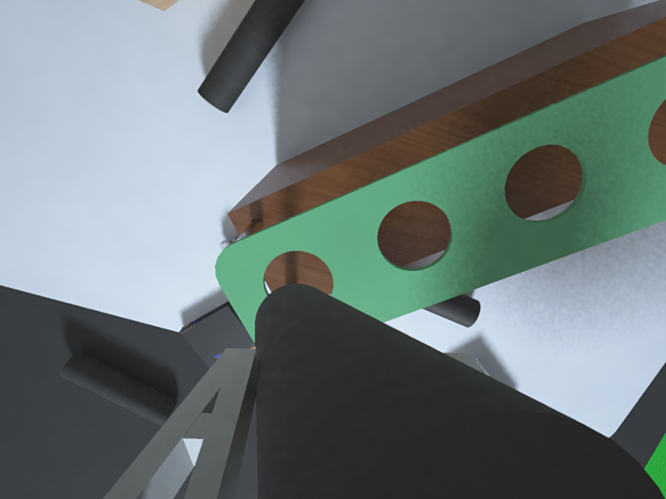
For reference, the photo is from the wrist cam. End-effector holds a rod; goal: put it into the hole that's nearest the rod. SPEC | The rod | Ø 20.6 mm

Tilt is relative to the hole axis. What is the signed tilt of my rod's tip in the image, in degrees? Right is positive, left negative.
-7°
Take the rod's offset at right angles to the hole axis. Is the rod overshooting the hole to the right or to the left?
right
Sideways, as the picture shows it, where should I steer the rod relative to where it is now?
Further left
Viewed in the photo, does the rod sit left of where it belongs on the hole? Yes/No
No
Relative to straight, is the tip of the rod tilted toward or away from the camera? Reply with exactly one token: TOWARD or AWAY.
AWAY
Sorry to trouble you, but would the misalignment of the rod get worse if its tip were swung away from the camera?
Yes
